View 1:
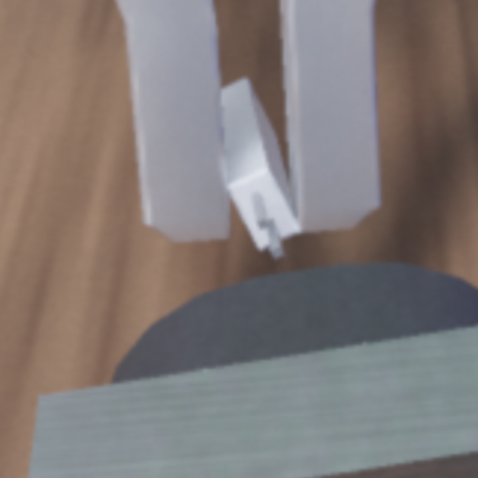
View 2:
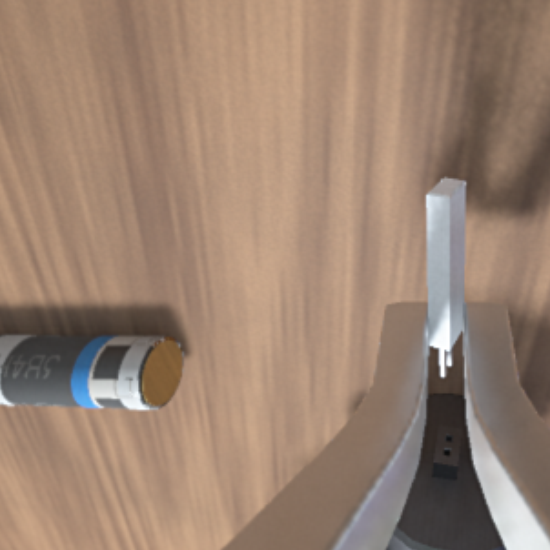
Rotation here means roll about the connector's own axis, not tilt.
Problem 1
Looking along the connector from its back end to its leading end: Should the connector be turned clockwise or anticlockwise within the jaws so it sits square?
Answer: anticlockwise
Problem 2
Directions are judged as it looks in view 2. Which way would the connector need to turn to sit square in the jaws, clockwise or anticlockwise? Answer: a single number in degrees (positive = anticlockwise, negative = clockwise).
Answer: +22
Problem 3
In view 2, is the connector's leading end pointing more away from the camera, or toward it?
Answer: away
